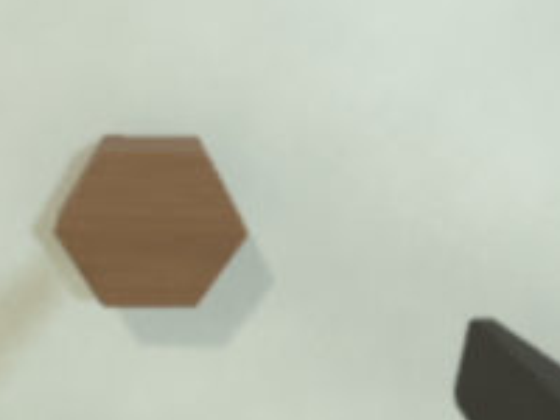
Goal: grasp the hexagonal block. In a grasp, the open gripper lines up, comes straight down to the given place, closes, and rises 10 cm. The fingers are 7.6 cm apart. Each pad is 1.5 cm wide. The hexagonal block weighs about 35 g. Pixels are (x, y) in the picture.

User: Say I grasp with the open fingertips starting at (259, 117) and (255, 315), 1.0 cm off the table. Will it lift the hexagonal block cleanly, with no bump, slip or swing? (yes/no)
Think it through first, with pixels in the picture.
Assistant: Way in: clear.
The fingers overlap it by 1.0 cm from their tips.
They only catch its edge, so the first finger pushes it aside.
Answer: no
